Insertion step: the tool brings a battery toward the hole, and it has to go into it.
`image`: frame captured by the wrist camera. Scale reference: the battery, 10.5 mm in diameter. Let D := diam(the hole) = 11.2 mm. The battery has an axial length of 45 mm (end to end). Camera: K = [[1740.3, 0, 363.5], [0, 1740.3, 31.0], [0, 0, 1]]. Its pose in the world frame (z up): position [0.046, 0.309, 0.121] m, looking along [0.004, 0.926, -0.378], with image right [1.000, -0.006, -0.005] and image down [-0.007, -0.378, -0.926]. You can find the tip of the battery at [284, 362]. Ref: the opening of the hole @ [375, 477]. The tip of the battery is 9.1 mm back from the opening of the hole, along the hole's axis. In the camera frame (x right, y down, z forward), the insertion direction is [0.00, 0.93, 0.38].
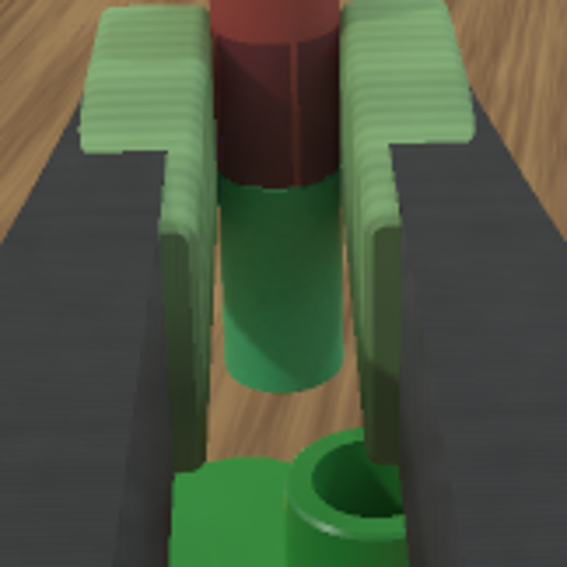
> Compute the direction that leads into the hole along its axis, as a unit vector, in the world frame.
[0.00, 0.00, -1.00]

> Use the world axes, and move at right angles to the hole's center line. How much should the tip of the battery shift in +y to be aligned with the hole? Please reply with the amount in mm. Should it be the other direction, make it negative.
-4

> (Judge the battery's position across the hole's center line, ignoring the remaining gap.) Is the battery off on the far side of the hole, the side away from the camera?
Yes

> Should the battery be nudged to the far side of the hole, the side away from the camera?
No

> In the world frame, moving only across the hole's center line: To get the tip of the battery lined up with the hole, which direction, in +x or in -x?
+x
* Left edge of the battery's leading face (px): [227, 364]
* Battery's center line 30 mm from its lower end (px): [275, 48]
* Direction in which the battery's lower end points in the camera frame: [0.01, 0.93, 0.37]
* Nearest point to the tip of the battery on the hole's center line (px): [375, 389]
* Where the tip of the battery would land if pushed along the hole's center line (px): [286, 449]
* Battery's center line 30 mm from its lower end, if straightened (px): [276, 49]
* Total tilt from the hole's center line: 0 degrees
